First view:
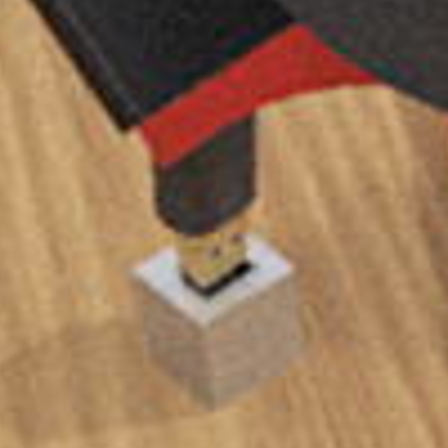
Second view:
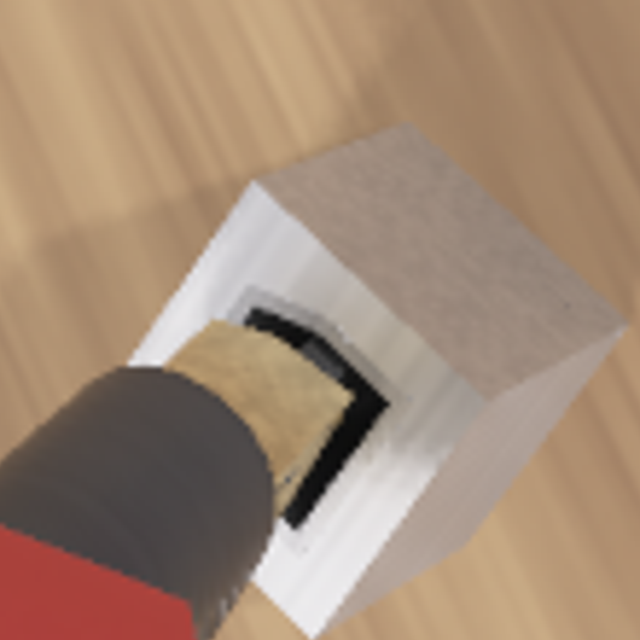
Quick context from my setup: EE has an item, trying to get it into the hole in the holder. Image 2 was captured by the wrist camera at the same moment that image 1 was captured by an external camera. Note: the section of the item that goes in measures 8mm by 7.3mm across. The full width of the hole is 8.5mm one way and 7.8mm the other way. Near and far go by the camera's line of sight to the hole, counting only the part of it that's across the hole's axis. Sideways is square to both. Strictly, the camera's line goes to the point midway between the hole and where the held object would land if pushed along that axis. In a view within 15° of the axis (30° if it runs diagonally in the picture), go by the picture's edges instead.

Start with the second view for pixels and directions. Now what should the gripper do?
Swing the item's tail end 9 deg toward the top of the picture and 2 deg to the far side, pivoting on its tip. Turn it 3 deg clockwise, as seen from its tail end. Shift the item 0.6 mm toward the bottom of the picture. Then push it straight in.

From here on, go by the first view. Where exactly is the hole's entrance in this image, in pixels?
(213, 269)

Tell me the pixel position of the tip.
(208, 257)

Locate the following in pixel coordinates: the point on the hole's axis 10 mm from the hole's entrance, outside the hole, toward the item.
(206, 213)

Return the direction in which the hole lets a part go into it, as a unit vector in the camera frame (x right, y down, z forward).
[0.07, 0.72, 0.69]

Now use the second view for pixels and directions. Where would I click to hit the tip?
(252, 409)

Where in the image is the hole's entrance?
(283, 409)

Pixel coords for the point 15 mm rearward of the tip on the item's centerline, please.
(121, 539)

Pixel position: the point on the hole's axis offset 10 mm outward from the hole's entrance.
(176, 462)

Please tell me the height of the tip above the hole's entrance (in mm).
1.8 mm

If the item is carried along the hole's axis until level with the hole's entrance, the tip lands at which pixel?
(270, 400)

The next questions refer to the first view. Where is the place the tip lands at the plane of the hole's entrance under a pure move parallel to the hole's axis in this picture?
(209, 267)
